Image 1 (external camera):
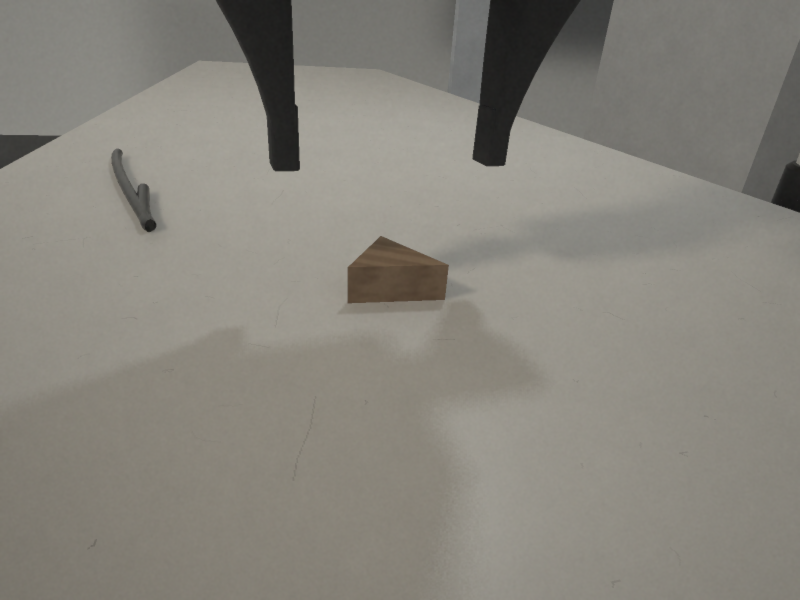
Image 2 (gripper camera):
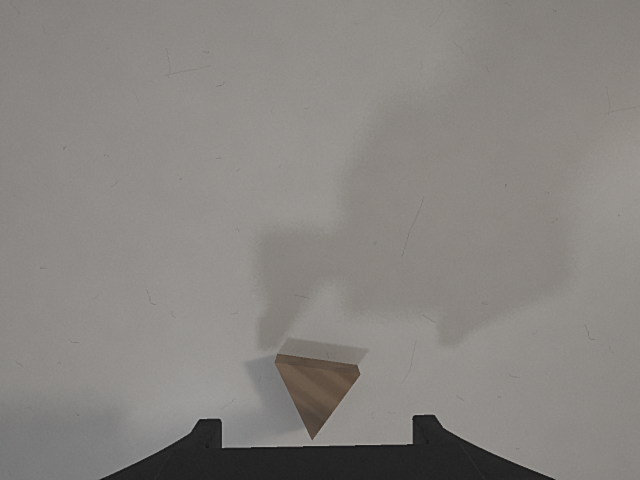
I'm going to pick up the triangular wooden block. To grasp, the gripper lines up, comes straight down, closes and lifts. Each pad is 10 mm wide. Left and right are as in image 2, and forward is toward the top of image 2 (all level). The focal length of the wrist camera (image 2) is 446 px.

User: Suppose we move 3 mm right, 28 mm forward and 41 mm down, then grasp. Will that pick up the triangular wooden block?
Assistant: No

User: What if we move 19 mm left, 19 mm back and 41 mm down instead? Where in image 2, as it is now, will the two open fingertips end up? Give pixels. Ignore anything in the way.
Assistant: (198, 437) and (350, 434)

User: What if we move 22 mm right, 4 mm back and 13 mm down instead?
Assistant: (286, 428) and (461, 425)
